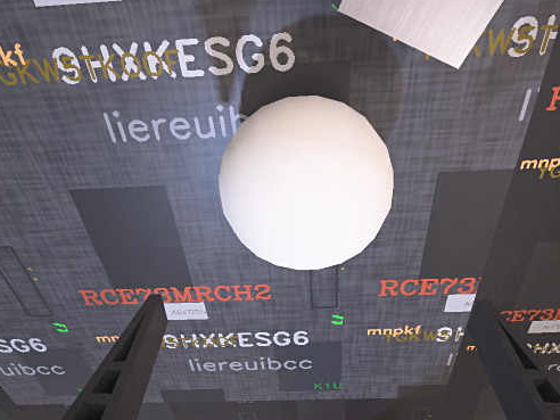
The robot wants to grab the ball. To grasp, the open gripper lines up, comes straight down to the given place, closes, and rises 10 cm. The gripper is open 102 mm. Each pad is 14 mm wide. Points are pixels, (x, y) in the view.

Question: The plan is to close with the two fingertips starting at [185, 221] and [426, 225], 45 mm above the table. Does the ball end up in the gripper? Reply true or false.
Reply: true
